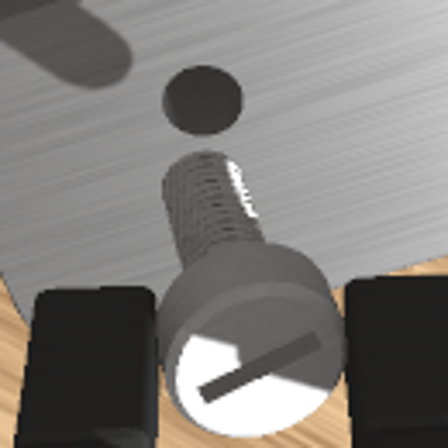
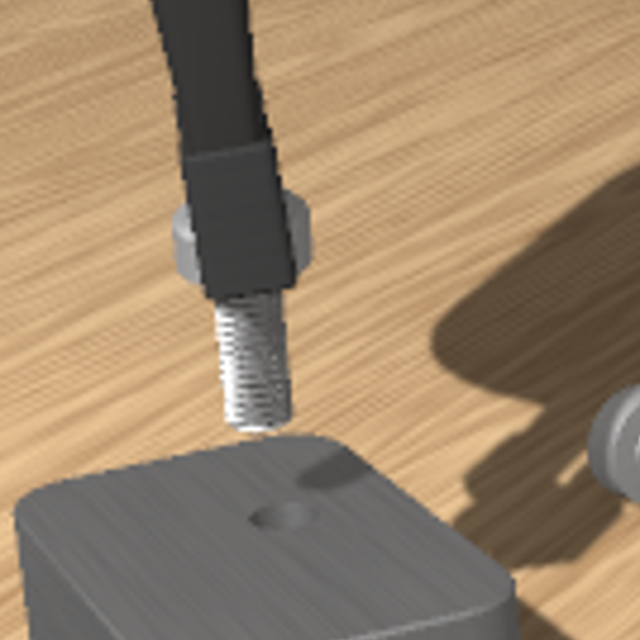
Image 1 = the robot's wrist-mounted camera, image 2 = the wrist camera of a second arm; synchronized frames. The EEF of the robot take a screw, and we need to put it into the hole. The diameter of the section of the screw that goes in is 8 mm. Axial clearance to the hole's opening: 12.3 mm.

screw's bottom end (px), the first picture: [201, 184]
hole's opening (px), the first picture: [202, 101]
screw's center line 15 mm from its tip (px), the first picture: [231, 279]
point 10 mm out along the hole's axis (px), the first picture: [202, 155]
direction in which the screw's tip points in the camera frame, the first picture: [-0.22, -0.35, 0.91]
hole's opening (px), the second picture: [284, 516]
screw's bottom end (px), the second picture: [259, 417]
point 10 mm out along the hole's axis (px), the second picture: [276, 435]
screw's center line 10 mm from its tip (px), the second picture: [252, 340]
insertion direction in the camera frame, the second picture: [0.10, 0.94, 0.31]
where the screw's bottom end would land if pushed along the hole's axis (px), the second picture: [270, 517]
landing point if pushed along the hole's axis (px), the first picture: [201, 115]

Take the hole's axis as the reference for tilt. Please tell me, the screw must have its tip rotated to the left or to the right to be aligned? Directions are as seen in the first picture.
To the right.

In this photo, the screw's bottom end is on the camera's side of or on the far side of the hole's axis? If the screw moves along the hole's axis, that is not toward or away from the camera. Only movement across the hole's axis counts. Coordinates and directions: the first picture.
far side

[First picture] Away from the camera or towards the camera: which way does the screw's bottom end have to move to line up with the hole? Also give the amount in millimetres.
1.7 mm towards

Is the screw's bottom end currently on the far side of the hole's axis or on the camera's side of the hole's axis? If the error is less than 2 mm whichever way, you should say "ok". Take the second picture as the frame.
ok

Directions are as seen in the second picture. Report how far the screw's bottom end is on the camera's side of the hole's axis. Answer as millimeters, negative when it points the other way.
-0.1
